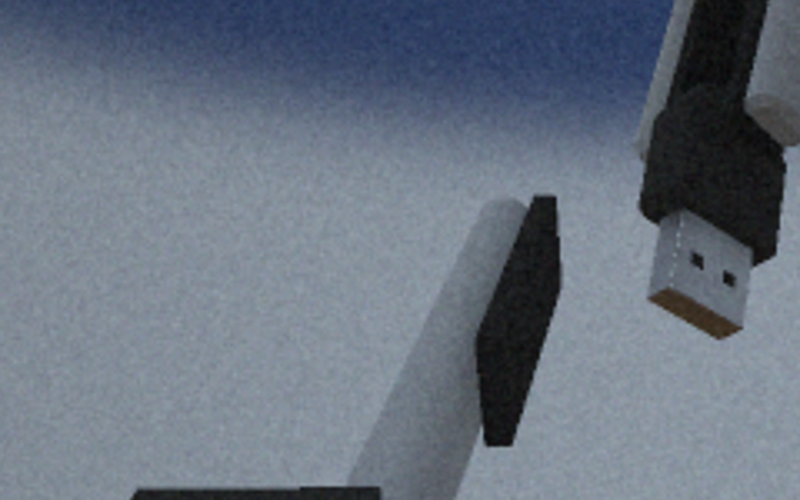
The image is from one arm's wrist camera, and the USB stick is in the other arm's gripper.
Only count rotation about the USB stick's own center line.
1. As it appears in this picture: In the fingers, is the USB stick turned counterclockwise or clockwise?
Counterclockwise
